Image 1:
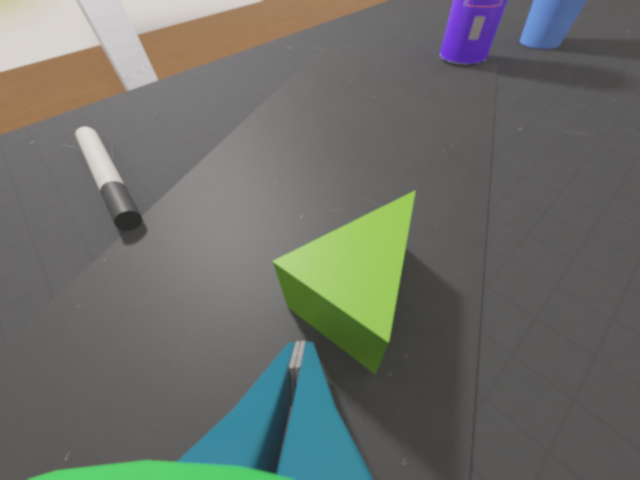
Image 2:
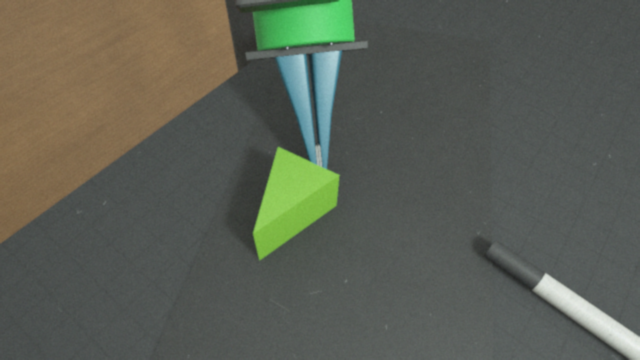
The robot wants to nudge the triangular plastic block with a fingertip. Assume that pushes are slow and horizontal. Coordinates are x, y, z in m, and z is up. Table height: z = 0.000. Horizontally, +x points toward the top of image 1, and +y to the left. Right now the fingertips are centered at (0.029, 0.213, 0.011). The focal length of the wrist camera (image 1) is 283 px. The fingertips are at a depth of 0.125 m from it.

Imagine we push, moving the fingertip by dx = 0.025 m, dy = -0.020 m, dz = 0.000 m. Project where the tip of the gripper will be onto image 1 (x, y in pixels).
(344, 304)

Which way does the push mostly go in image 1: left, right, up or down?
up

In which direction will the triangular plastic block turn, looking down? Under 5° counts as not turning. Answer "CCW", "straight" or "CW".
straight

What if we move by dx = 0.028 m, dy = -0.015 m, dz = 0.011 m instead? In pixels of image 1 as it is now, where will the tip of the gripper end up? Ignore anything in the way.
(333, 287)

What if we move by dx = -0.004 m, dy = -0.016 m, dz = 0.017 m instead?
(338, 355)
